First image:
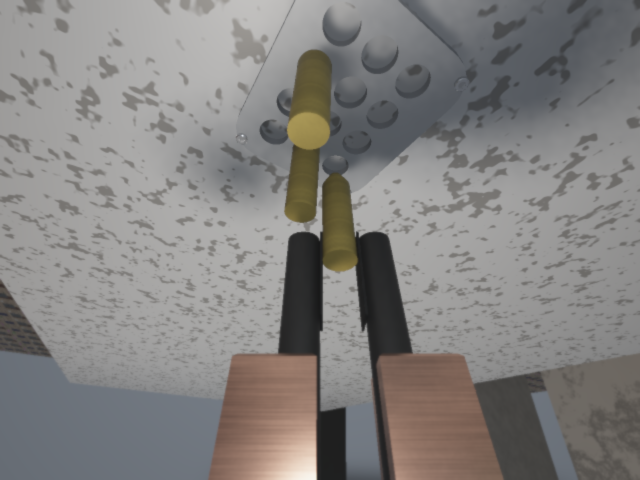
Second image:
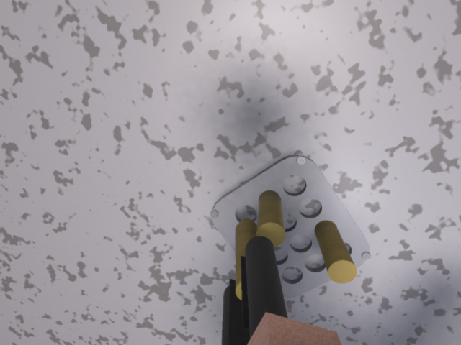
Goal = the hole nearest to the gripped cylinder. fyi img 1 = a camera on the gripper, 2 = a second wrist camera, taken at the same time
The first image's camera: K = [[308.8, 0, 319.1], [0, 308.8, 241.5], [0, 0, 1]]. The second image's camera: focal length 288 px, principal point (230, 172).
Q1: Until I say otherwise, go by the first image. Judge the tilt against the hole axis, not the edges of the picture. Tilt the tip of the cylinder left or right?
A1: Right
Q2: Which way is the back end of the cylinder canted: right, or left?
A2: It's canted right.
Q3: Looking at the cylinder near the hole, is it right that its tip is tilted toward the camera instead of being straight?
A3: No
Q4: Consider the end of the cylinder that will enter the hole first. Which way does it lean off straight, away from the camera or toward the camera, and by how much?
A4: Away from the camera, 7°
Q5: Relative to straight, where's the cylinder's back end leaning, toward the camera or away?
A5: It's leaning toward the camera.
